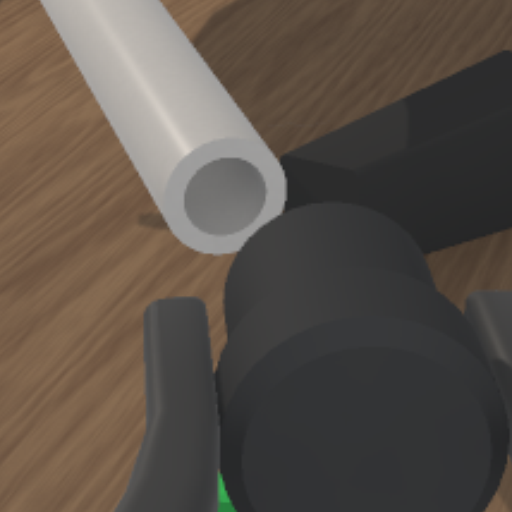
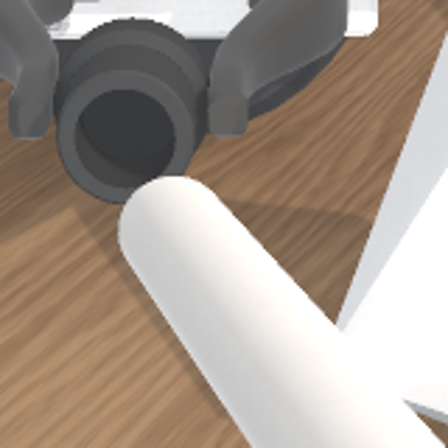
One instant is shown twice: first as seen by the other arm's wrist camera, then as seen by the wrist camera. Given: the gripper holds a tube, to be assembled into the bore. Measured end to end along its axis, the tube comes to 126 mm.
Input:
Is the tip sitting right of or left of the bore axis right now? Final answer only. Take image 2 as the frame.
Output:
Right
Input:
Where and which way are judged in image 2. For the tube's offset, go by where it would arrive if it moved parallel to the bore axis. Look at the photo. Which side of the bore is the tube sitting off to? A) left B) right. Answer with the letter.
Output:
B
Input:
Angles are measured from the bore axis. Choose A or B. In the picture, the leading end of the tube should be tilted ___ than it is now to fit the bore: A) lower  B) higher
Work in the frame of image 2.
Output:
B
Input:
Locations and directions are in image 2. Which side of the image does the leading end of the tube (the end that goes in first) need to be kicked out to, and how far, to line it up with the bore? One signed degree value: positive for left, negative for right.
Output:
-12°
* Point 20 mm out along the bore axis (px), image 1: (302, 195)
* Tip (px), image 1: (225, 196)
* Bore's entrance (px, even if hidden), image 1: (327, 296)
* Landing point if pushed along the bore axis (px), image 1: (245, 333)
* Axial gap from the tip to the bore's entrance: 27.0 mm
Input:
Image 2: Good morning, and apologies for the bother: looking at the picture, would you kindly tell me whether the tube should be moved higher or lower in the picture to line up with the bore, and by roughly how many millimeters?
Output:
Higher, by 2.8 mm
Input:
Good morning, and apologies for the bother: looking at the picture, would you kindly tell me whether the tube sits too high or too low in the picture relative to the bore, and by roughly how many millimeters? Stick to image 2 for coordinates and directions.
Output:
Too low, by 2.8 mm
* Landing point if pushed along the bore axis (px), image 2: (180, 163)
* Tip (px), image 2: (172, 230)
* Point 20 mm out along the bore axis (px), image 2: (115, 185)
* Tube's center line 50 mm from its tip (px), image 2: (281, 369)
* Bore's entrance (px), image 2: (125, 139)
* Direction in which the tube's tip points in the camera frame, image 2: [-0.22, -0.32, 0.92]
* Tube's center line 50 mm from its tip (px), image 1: (105, 12)
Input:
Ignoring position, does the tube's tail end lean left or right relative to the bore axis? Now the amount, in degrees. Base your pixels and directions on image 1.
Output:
Left, 11°
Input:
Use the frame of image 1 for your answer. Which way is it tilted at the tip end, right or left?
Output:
right
